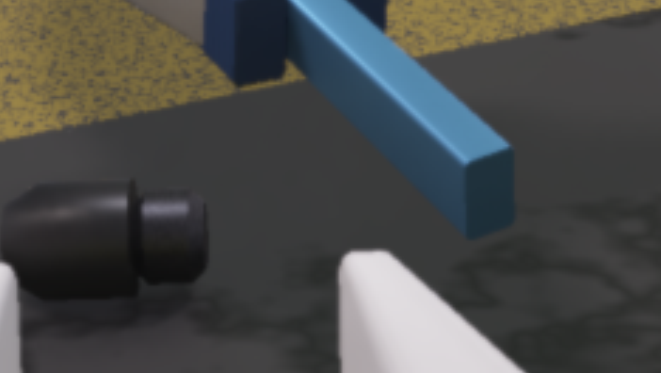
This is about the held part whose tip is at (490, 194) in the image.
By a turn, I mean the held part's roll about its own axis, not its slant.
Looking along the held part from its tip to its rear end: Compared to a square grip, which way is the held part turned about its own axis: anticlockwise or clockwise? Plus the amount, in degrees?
anticlockwise, 6.6°

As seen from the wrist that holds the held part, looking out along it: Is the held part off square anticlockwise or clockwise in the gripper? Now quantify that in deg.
clockwise, 6.6°

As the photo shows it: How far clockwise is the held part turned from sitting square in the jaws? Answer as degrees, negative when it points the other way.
-6.6
